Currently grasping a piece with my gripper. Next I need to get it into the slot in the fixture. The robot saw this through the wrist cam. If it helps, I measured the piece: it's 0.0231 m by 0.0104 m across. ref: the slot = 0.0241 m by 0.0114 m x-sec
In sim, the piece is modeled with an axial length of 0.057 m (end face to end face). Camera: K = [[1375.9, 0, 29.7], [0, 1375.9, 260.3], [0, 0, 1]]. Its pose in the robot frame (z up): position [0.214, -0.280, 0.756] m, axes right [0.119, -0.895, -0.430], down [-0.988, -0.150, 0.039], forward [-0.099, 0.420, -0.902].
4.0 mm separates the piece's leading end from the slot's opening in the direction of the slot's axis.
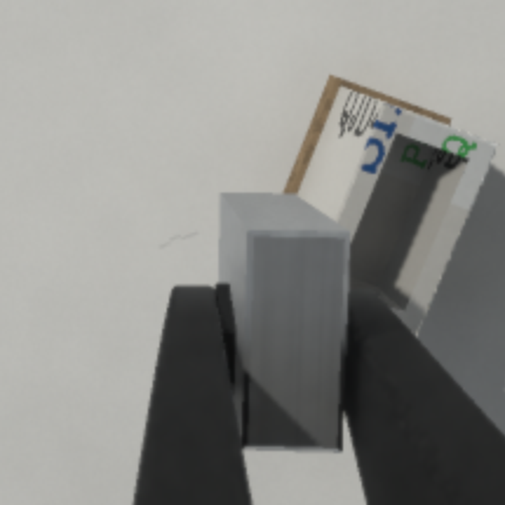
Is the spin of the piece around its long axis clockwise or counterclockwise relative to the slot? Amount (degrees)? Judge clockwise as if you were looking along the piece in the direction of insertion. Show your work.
Across its tip, its midline runs from (222, 272) to (286, 273)
Matched to the slot, that would run from (224, 262) to (284, 284)
So it's rolled about 19° counterclockwise
Answer: Counterclockwise, 19 degrees

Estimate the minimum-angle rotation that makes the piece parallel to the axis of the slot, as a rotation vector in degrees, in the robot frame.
[5, -5, -2]

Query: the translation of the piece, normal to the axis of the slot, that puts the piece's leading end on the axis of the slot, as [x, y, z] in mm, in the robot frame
[9.0, -19.0, -8.3]

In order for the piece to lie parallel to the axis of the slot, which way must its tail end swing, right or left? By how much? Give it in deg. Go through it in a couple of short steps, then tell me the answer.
Tip at (254, 273)
50 mm back along its center line: (289, 331)
If it were straight, that would be at (327, 374)
The difference has a component of 39.7 px left
At about 9.29 px/mm, that's 39.7 / 9.29 = 4.3 mm
Its tail end leans asin(4.3 / 50) = 5° that way, so its tip points right
Answer: Right, 5 degrees

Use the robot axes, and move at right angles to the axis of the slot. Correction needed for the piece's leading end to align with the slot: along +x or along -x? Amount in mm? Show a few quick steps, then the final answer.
Move right ≈ 21.6 mm, along [0.12, -0.90, -0.43]
Move toward the bottom of the picture ≈ -6.5 mm, along [-0.99, -0.06, -0.15]
x: 21.6 × 0.12 + -6.5 × -0.99 = 9.0 mm
Answer: +x, 9.0 mm

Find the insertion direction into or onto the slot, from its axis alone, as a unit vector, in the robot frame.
[0.11, 0.44, -0.89]

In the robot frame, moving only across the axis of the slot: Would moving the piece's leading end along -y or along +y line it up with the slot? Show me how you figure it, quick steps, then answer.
Move right ≈ 21.6 mm, along [0.12, -0.90, -0.43]
Move toward the bottom of the picture ≈ -6.5 mm, along [-0.99, -0.06, -0.15]
y: 21.6 × -0.9 + -6.5 × -0.06 = -19.0 mm
Answer: -y

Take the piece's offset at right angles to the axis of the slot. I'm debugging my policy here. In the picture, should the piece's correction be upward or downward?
Upward

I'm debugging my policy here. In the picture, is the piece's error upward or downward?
Downward

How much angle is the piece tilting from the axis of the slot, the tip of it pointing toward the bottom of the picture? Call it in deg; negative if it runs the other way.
5

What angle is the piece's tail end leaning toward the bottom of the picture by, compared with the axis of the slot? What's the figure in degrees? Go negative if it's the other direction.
-5

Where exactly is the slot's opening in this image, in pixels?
(400, 223)

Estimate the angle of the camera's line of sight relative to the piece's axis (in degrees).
8 degrees

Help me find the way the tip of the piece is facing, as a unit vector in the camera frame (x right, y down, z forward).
[0.09, -0.12, 0.99]

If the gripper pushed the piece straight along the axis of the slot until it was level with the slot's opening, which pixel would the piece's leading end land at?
(250, 267)

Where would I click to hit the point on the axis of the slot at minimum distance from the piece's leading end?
(407, 228)
